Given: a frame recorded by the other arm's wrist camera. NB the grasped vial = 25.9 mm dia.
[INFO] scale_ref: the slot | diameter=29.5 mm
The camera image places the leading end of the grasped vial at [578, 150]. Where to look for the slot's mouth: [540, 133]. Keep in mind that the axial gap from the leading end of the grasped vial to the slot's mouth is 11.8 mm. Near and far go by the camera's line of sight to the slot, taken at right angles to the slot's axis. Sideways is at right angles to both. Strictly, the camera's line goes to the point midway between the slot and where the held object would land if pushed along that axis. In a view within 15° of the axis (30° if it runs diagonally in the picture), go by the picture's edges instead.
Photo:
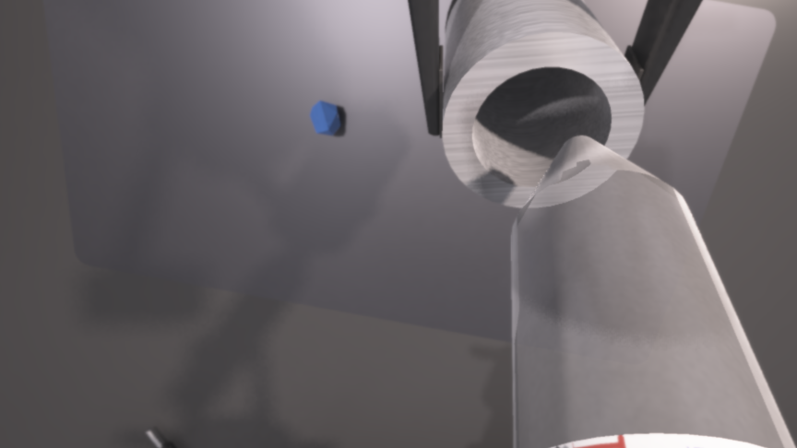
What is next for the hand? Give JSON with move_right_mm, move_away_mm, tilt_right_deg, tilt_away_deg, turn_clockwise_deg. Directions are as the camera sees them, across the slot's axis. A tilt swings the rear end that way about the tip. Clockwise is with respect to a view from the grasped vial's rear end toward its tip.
{"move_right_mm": -5.9, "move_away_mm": 1.1, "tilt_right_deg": 5, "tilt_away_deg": 1, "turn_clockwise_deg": 0}

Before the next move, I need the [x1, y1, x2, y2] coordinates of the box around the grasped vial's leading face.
[561, 135, 596, 163]

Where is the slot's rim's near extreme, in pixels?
[519, 73]

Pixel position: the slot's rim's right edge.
[610, 107]

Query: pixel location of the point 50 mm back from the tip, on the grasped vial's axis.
[633, 414]

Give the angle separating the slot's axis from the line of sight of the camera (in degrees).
33°

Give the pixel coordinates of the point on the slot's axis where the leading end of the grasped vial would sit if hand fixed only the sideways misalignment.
[549, 165]

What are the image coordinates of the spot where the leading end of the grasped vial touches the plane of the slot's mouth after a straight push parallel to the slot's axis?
[566, 118]

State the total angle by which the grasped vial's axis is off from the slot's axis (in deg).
5°
